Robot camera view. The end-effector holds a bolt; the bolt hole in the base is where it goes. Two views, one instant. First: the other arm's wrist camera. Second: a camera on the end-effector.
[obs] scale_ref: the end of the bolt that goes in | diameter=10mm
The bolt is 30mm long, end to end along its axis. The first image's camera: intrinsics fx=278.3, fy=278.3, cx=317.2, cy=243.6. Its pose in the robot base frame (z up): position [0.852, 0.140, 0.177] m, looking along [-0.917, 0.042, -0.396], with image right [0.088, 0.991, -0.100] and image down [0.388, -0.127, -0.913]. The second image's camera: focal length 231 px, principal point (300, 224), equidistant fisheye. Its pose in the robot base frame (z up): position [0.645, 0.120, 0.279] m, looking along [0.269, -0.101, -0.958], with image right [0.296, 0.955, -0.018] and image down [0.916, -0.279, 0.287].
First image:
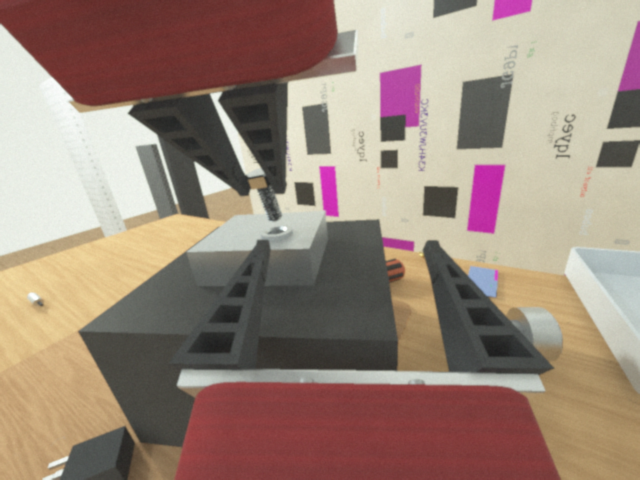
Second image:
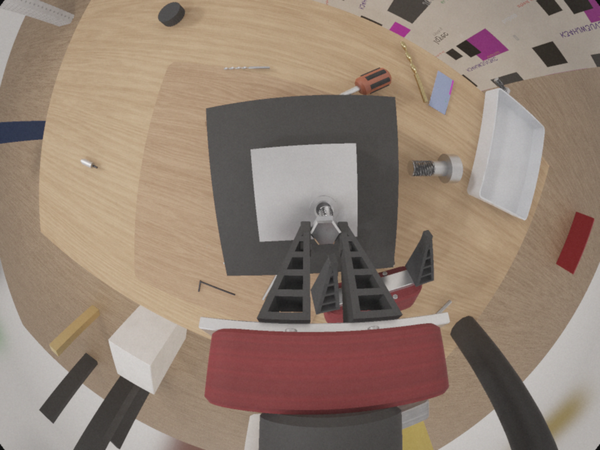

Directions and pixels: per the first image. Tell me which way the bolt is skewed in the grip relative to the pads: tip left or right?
right
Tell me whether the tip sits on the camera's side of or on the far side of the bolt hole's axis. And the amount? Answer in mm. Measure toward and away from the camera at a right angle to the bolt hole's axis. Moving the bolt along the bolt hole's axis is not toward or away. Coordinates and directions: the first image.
0.0 mm
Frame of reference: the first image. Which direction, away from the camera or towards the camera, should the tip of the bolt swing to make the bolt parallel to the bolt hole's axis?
towards
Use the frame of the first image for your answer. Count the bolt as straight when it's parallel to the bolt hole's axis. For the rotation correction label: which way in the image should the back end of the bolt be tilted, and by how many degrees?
Right, 9°
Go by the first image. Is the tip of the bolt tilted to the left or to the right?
The tip is tilted to the right.
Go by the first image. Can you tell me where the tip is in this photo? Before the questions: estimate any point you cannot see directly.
(275, 218)
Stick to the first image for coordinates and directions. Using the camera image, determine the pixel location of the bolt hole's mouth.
(276, 230)
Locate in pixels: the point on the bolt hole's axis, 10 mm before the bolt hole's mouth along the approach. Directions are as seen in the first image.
(273, 215)
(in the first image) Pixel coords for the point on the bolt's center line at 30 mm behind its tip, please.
(259, 172)
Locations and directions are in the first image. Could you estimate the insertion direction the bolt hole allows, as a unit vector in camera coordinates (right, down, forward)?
[0.10, 0.91, 0.40]
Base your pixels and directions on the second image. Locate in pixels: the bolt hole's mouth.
(323, 210)
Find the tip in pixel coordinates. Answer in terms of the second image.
(325, 212)
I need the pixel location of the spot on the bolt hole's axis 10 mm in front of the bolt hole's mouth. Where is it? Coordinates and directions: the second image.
(325, 213)
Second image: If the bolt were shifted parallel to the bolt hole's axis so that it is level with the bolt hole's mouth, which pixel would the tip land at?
(324, 209)
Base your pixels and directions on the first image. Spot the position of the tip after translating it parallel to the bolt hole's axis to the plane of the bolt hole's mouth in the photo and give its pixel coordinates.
(277, 230)
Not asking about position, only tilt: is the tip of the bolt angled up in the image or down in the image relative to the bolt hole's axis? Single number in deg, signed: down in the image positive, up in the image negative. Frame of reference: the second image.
-10
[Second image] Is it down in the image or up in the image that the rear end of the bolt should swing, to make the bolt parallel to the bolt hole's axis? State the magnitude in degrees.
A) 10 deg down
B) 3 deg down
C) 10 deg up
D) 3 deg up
C
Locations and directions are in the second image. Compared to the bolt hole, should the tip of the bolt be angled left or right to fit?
Left.
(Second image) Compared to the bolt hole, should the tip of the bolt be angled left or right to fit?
Left.
